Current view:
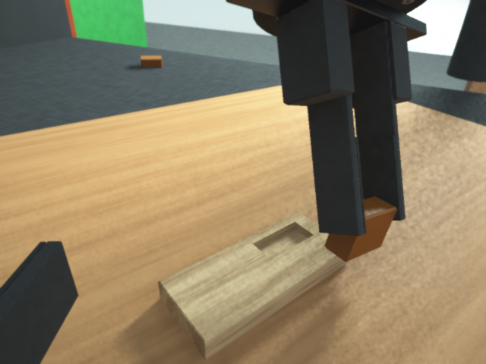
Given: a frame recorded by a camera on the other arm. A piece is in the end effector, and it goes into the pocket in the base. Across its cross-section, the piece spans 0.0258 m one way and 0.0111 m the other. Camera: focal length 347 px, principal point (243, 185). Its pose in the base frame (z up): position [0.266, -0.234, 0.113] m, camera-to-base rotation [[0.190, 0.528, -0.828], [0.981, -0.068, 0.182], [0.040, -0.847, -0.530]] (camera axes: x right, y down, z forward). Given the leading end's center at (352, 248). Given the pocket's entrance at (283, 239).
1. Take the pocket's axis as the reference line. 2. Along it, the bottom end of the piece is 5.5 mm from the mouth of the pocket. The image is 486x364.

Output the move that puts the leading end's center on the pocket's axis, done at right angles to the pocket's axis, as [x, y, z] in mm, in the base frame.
[-15.7, -24.7, 0.0]
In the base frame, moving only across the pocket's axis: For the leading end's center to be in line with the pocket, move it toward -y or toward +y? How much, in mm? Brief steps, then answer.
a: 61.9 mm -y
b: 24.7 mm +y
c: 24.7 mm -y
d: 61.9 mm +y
Move to the right ≈ -29.2 mm, along [0.48, 0.88, 0.00]
Move further from the camera ≈ 2.1 mm, along [-0.88, 0.48, 0.00]
y: -29.2 × 0.88 + 2.1 × 0.48 = -24.7 mm
Final answer: c
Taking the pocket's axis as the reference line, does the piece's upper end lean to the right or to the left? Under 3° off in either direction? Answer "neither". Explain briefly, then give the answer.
Leading end at (352, 248)
20 mm back along its center line: (369, 206)
If it were straight, that would be at (363, 209)
The difference has a component of 6.6 px to the right
At about 2.7 px/mm, that's 6.6 / 2.7 = 2.4 mm
Its upper end leans asin(2.4 / 20) = 7° that way, so its leading end points to the left
Final answer: Right
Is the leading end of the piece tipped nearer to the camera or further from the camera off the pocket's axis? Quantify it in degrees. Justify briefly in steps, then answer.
Leading end at (352, 248)
20 mm back along its center line: (369, 206)
If it were straight, that would be at (363, 209)
The difference has a component of 5.1 px further from the camera
At about 1.4 px/mm, that's 5.1 / 1.4 = 3.6 mm
Its upper end leans asin(3.6 / 20) = 10° that way, so its leading end points nearer to the camera
Final answer: 10° nearer
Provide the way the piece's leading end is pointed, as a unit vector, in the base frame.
[0.10, -0.19, -0.98]
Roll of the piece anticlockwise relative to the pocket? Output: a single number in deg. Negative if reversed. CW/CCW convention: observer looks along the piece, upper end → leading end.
-1
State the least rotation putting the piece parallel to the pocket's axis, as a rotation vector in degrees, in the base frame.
[11, 6, 0]
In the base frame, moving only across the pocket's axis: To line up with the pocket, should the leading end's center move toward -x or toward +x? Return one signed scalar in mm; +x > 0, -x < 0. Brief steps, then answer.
Move to the right ≈ -29.2 mm, along [0.48, 0.88, 0.00]
Move further from the camera ≈ 2.1 mm, along [-0.88, 0.48, 0.00]
x: -29.2 × 0.48 + 2.1 × -0.88 = -15.9 mm
Final answer: -15.9
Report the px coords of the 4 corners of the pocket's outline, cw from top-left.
(252, 243), (294, 221), (313, 234), (270, 259)
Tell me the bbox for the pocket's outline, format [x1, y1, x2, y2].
[252, 221, 313, 259]
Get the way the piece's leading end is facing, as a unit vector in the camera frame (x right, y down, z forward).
[-0.21, 0.89, 0.40]
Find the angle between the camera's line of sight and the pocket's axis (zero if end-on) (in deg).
50
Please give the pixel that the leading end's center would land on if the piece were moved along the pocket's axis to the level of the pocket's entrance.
(349, 257)
